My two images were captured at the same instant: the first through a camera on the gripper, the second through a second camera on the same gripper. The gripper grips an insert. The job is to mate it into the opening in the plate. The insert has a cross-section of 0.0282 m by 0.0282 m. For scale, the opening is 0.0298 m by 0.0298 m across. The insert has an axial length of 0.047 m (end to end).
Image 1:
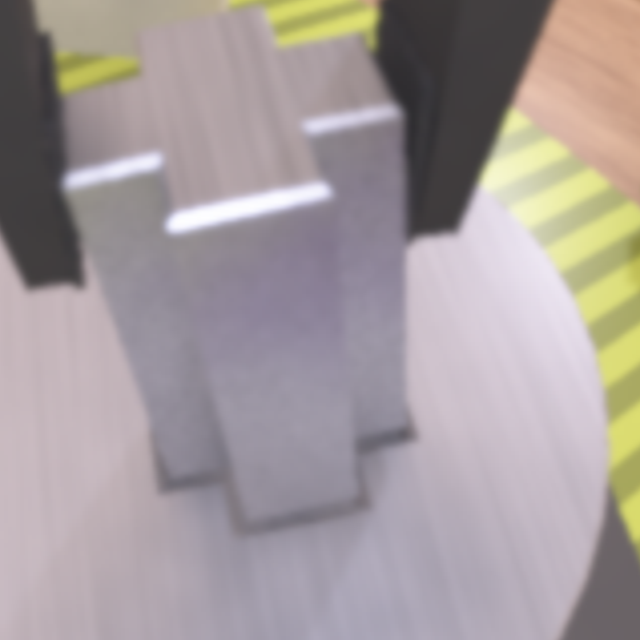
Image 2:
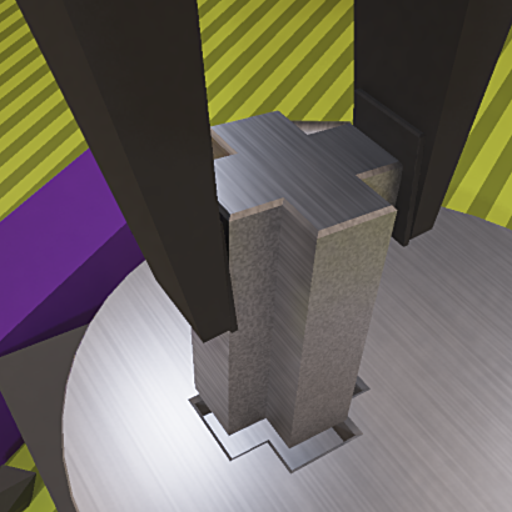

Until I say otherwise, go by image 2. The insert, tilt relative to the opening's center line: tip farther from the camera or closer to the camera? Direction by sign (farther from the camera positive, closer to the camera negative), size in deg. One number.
-1
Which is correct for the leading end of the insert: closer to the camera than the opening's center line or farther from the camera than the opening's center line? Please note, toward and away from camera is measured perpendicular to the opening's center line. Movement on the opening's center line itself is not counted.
farther
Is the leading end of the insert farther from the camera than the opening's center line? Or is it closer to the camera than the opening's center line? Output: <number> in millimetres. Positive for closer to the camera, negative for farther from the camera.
-1
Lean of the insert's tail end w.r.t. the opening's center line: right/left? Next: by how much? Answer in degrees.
1° right
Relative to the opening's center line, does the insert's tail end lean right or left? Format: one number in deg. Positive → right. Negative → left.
1
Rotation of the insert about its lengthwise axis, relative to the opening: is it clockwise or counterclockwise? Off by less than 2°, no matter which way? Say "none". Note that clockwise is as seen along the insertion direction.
none
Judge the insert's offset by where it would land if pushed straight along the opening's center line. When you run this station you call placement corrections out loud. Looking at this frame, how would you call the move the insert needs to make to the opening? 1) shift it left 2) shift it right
2
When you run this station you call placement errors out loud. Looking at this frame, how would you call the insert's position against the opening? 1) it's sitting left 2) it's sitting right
1
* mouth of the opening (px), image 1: (276, 413)
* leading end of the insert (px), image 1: (279, 411)
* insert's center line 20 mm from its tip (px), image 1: (259, 302)
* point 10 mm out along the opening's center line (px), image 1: (269, 363)
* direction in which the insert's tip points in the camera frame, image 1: [0.14, 0.58, 0.80]
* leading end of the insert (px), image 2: (276, 383)
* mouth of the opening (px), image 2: (280, 394)
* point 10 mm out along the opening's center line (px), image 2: (282, 360)
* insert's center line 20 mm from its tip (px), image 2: (283, 308)
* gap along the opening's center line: 2 mm
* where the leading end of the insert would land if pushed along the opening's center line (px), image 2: (275, 390)
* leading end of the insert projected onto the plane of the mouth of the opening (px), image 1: (280, 421)
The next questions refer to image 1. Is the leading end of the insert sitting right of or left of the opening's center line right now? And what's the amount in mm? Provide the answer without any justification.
0 mm
